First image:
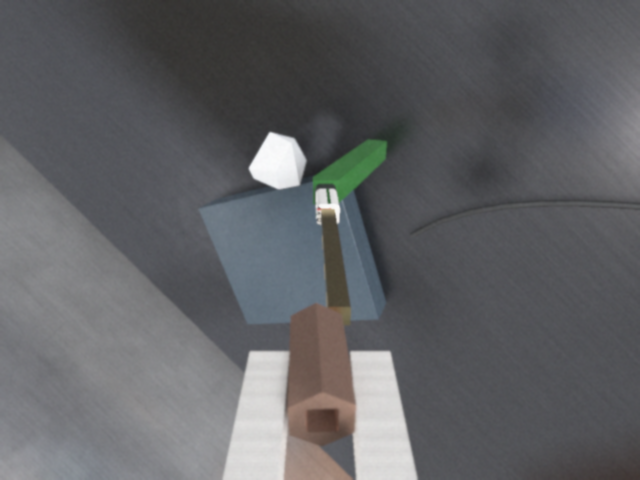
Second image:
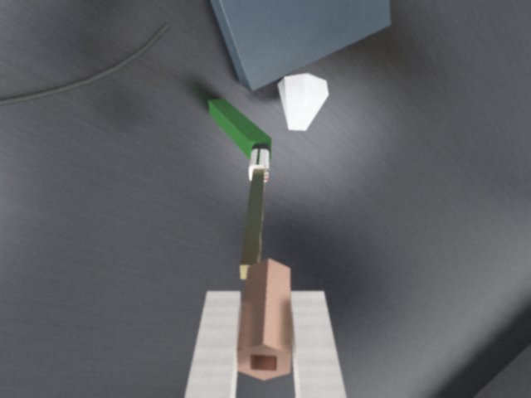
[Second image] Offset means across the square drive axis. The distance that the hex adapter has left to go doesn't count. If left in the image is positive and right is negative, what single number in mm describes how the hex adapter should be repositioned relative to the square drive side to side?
+6 mm

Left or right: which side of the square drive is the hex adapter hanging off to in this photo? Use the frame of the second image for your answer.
right

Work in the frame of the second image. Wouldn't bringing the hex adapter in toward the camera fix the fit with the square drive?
No
